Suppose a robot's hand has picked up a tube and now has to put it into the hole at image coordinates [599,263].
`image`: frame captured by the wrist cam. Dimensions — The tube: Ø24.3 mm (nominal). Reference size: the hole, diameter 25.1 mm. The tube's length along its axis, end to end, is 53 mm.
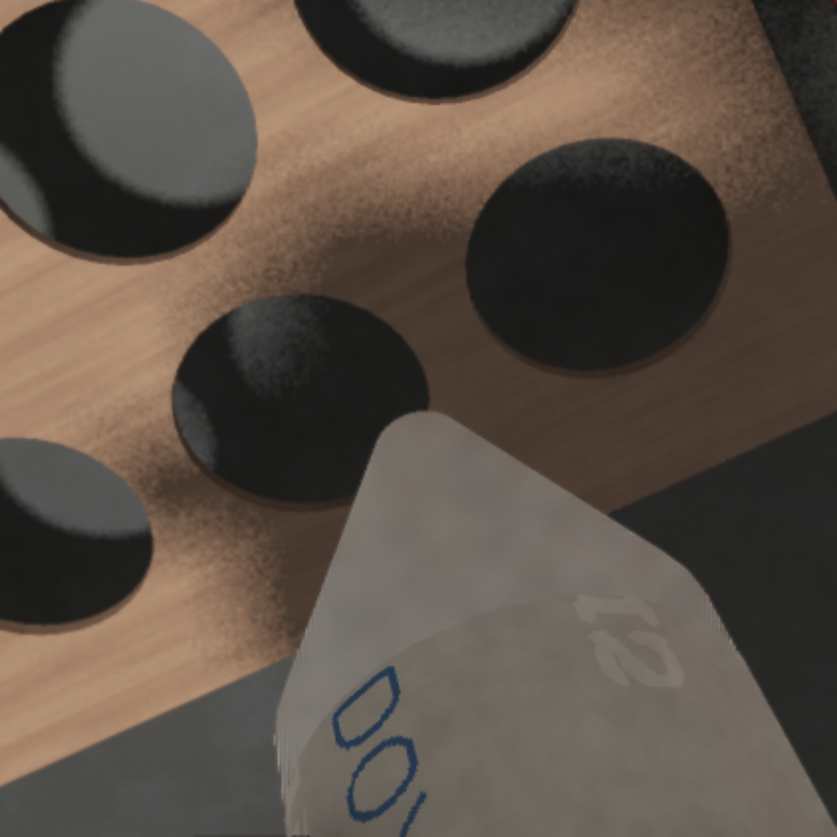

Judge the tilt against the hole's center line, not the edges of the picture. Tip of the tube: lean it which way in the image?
Right
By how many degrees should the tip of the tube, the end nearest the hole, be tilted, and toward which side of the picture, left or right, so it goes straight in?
9° to the right
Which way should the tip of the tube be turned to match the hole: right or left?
Right
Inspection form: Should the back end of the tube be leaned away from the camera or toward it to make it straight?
The back end should be leaned 6° toward the camera.
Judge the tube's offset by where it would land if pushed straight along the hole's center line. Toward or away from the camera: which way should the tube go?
Away from the camera
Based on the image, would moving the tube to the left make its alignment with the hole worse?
Yes
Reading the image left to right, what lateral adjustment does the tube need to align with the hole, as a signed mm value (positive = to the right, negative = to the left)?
+16.6 mm
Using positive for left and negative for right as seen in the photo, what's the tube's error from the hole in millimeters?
+16.6 mm
